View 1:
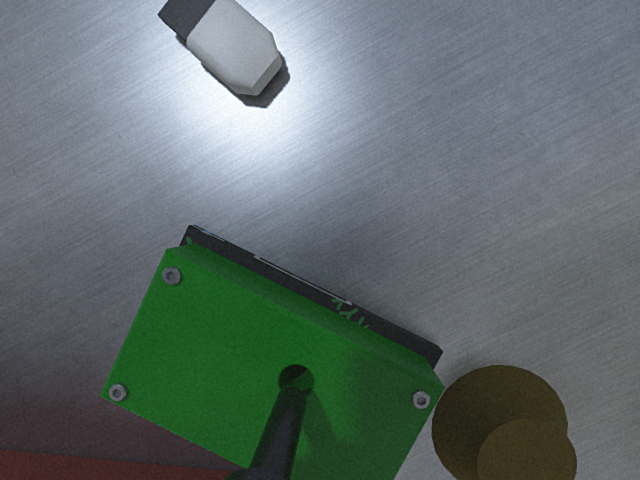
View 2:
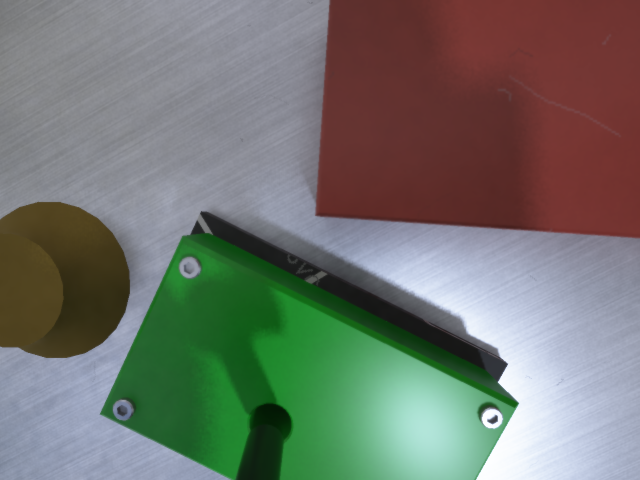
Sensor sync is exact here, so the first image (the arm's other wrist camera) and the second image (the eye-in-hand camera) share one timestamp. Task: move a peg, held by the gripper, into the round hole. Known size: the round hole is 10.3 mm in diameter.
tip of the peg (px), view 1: x=291, y=401
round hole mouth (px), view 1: x=296, y=382
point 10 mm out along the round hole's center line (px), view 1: x=291, y=402
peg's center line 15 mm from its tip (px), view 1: x=279, y=442
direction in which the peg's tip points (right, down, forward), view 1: [0.10, -0.08, 0.99]
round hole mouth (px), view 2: x=270, y=425
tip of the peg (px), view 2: x=265, y=442
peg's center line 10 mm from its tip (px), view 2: x=259, y=471
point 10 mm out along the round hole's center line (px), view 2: x=262, y=449
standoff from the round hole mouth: 8.5 mm
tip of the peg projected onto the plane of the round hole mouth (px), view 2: x=271, y=422
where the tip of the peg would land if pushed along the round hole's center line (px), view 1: x=295, y=385
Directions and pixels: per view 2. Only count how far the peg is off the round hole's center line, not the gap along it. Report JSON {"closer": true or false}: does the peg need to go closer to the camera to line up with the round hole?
{"closer": false}
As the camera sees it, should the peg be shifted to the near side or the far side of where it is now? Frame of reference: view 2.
the far side
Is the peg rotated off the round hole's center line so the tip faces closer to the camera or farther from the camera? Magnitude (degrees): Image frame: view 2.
1 degree farther
